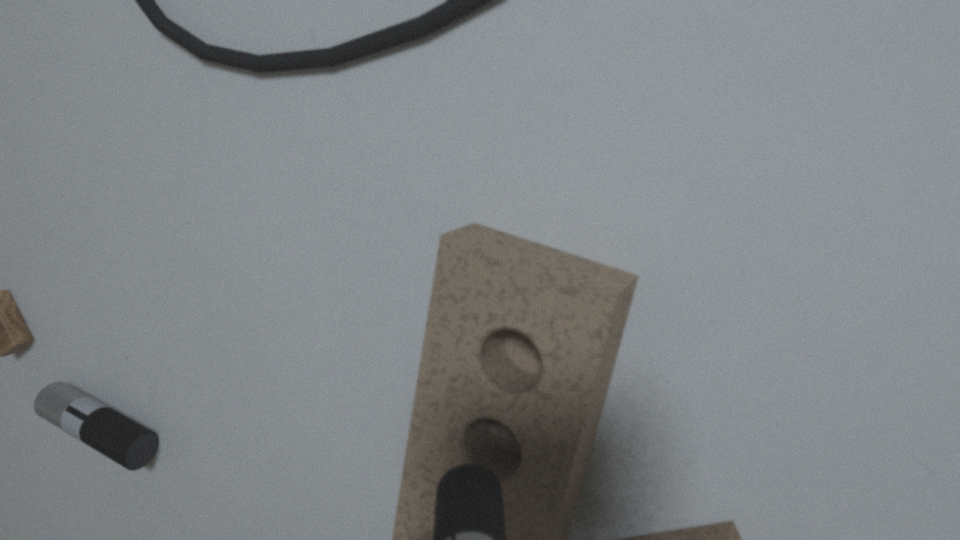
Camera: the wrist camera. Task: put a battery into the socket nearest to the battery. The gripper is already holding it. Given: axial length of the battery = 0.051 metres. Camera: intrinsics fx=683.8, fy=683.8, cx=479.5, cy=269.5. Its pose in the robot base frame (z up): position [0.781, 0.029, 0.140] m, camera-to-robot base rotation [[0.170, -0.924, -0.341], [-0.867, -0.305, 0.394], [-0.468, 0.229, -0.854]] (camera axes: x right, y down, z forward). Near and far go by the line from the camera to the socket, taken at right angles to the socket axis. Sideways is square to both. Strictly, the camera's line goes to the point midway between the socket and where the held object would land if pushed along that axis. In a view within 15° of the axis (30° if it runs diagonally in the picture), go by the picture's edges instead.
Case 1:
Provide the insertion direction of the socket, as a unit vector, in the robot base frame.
[0.00, 0.00, -1.00]
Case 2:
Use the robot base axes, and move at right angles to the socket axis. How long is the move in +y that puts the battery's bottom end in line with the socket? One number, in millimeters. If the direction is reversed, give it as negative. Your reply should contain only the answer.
1
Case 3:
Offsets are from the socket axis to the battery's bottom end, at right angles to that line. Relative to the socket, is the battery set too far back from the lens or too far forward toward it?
Too far back from the lens, 4 mm.
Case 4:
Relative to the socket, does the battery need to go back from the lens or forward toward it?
Forward toward the lens, 4 mm.
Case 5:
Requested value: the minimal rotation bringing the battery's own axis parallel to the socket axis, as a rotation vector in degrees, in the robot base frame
[-28, -5, 0]
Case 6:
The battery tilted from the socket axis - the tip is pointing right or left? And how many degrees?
left, 23°
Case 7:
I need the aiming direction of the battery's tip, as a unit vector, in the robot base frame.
[-0.09, 0.48, -0.88]
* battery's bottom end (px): [469, 492]
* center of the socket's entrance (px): [490, 450]
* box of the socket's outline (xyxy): [461, 419, 520, 480]
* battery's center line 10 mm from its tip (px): [469, 520]
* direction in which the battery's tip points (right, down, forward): [-0.02, -0.26, 0.96]
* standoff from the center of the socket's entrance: 10 mm
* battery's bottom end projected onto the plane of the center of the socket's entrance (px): [490, 470]
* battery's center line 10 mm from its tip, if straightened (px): [445, 516]
